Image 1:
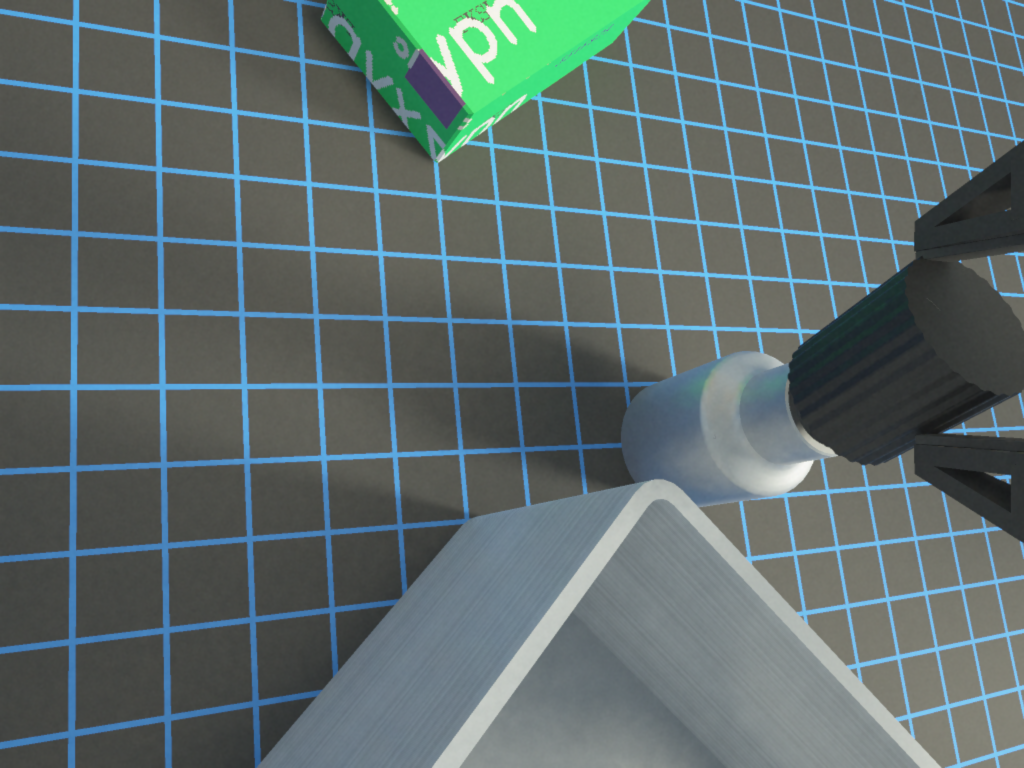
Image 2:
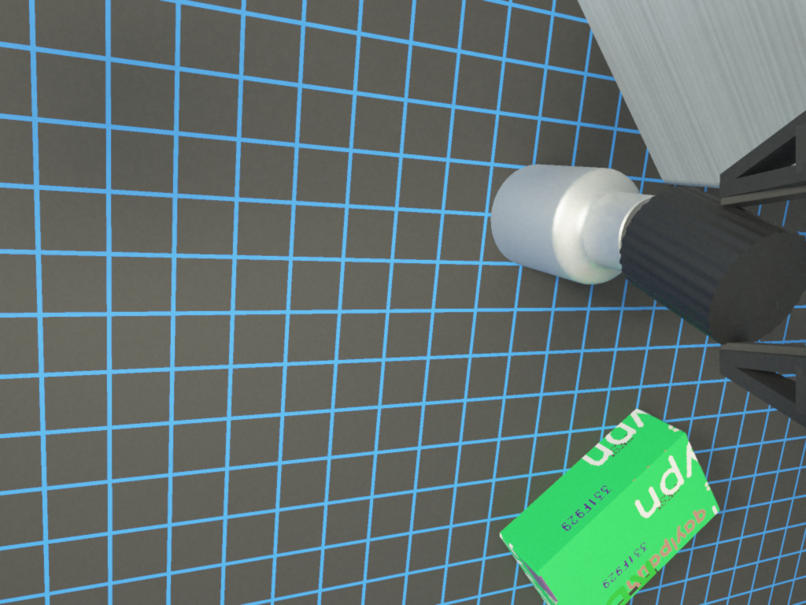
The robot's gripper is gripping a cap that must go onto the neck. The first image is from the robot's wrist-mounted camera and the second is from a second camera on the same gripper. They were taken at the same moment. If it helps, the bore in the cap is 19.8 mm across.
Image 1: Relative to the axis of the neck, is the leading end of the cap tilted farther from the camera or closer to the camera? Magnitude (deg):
closer, 3°

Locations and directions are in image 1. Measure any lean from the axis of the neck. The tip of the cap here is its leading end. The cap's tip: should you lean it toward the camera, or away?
away

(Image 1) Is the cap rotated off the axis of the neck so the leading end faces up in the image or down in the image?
down

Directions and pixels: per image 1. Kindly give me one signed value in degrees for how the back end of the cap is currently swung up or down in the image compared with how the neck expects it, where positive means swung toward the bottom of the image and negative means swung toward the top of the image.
-14°

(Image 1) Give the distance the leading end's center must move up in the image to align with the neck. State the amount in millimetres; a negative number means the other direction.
+0.1

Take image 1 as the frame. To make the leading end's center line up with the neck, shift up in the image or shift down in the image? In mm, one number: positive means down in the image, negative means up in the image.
-0.1

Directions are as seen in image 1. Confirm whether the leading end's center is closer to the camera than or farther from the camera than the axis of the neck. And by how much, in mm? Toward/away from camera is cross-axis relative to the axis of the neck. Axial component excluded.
0.0 mm
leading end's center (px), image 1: (845, 400)
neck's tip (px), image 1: (826, 404)
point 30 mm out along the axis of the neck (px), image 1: (983, 363)
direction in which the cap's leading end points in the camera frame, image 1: [-0.39, 0.46, 0.80]
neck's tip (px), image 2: (651, 236)
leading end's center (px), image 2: (665, 238)
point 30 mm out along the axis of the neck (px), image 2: (773, 258)
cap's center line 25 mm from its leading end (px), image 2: (758, 289)
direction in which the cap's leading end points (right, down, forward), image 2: [-0.36, -0.46, 0.81]
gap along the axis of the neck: 4.3 mm
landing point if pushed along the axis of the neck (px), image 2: (651, 236)
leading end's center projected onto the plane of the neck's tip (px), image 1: (826, 405)

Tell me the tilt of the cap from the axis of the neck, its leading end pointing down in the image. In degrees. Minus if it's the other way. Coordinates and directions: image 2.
-15

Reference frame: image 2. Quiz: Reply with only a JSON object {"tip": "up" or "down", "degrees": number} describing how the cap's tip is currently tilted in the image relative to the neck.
{"tip": "up", "degrees": 15}
